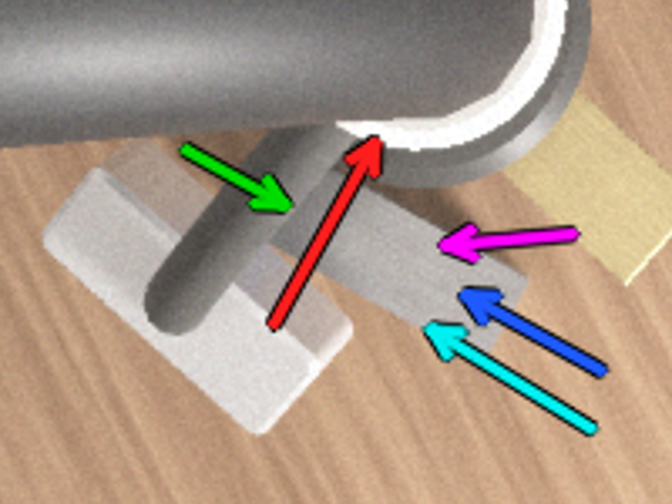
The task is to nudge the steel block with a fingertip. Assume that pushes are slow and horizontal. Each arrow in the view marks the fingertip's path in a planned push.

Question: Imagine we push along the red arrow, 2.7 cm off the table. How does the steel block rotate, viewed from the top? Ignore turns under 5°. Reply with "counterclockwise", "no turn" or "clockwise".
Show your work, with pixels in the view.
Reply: The push goes from (273, 324) to (375, 143).
In the view, it goes mostly up.
The center of mass is at (391, 254).
The push's line passes left of the center of mass.
Pushing up, left of the center of mass, turns it clockwise.
Answer: clockwise
